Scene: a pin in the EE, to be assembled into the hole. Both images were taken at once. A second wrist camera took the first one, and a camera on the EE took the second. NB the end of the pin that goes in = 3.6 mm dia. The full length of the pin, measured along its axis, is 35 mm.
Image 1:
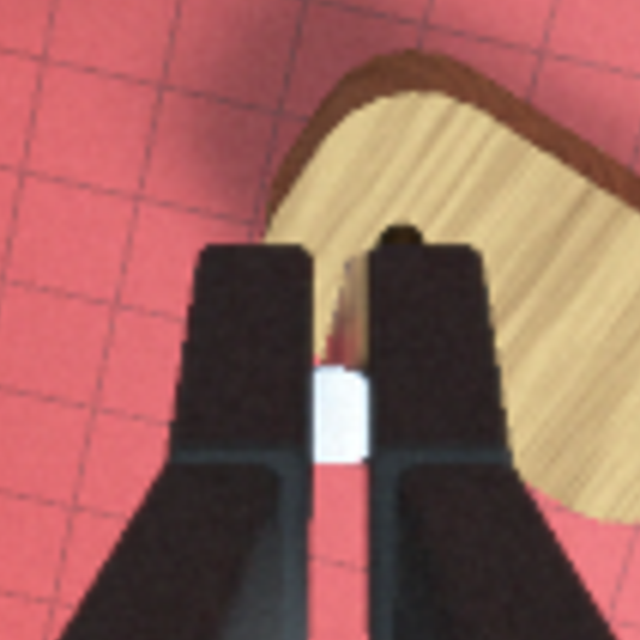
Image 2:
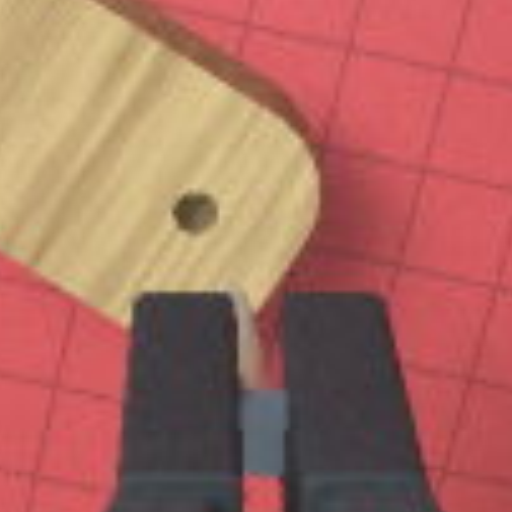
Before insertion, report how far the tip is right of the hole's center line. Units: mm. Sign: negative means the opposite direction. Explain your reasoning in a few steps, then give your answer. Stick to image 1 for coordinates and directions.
Tip at (369, 250), hole at (400, 246)
Gap along the axis ≈ 11.0 mm
Pushed straight in, it lands at (368, 207)
Its miss has a component of 30.7 px left
Scale that way ≈ 10.7 px/mm
Offset = 30.7 / 10.7 = 2.9 mm
=> -2.9
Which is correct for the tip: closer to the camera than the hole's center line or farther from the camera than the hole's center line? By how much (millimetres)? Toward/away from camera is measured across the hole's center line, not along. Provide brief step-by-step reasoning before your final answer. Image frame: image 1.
Image 1: tip at (369, 250), hole at (400, 246)
Image 2: tip at (225, 284), hole at (195, 213)
Let g be the gap along the axis, d the offset away from image 1's camera, and s the offset to the right in image 1
s ≈ -2.9 mm
In image 1 it looks 0.1 mm out along the axis: 0.35 g + 0.94 d + 0.02 s = 0.1
In image 2 it looks 7.1 mm out along the axis: 0.32 g - 0.95 d + 0.06 s = 7.1
Solving: g = 11.0 mm, d = -3.9 mm
=> closer, 3.9 mm
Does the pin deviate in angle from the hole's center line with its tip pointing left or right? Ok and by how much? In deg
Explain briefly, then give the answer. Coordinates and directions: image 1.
Tip at (369, 250)
30 mm back along its center line: (338, 388)
If it were straight, that would be at (372, 388)
The difference has a component of 34.2 px left
At about 12.9 px/mm, that's 34.2 / 12.9 = 2.7 mm
Its tail end leans asin(2.7 / 30) = 5° that way, so its tip points right
=> right, 5°
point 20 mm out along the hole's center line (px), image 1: (405, 329)
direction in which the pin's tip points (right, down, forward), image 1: [0.10, -0.42, 0.90]
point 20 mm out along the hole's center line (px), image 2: (195, 280)
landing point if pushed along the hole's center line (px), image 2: (224, 247)
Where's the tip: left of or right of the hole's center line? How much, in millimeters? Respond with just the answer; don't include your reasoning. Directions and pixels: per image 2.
right, 3.0 mm
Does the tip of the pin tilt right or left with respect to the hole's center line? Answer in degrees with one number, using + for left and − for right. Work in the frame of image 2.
5
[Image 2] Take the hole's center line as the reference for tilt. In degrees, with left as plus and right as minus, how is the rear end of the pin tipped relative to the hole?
-5°
